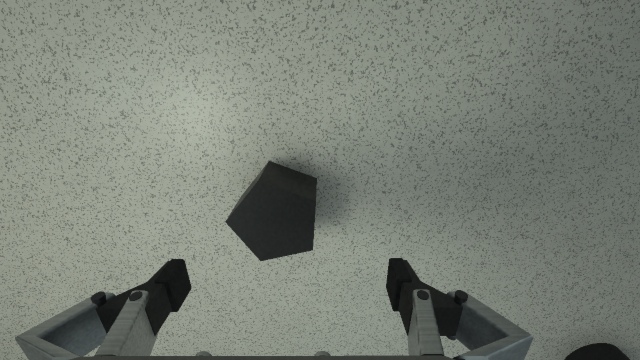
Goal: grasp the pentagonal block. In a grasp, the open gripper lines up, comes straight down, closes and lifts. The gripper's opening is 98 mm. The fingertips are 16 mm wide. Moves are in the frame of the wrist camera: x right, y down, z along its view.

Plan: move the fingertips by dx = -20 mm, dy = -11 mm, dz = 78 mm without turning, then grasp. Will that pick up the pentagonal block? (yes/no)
yes

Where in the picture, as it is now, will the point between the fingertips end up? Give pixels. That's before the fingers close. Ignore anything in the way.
[274, 224]

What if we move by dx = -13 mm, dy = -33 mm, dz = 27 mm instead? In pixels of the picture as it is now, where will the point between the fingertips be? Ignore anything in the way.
[271, 202]

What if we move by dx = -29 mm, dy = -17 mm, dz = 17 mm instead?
[239, 231]

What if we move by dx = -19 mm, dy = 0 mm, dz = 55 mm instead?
[269, 246]

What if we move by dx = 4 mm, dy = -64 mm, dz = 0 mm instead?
[296, 143]

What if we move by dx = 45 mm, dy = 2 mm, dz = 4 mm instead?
[376, 273]

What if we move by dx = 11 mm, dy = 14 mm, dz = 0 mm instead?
[310, 301]

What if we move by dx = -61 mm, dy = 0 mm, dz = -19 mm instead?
[139, 288]
